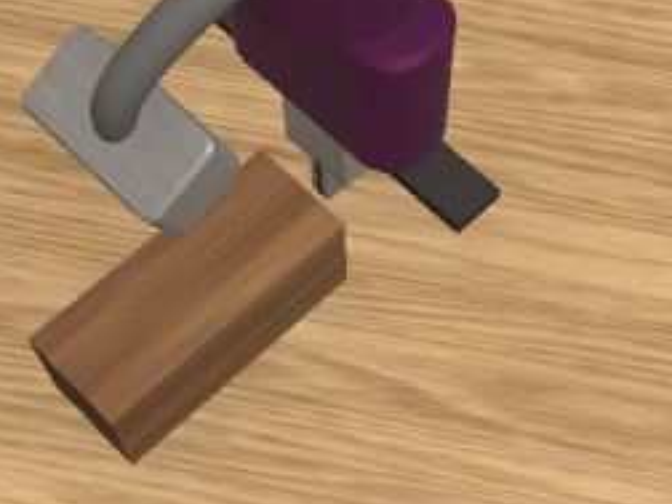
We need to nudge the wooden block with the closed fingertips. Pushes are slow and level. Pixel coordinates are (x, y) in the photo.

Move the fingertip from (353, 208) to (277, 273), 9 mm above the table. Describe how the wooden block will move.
It slides along with almost no turn.
